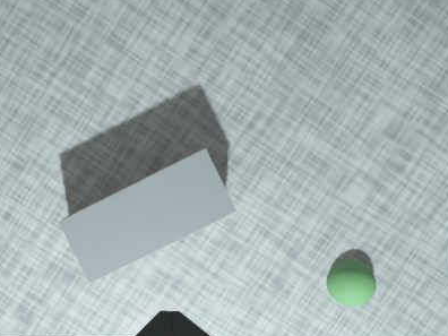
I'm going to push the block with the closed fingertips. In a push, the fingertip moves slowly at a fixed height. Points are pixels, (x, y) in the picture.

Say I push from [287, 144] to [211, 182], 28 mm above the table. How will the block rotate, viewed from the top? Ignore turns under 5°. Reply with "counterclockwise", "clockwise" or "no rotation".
no rotation
